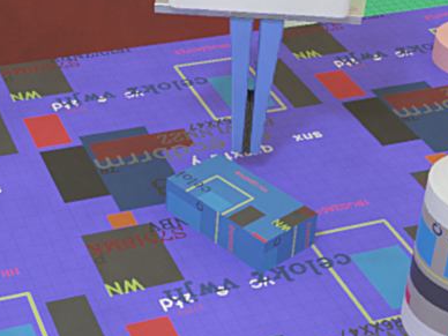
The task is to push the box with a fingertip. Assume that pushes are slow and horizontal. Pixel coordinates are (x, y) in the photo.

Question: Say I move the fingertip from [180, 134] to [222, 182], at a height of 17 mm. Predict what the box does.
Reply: It slides along with almost no turn.
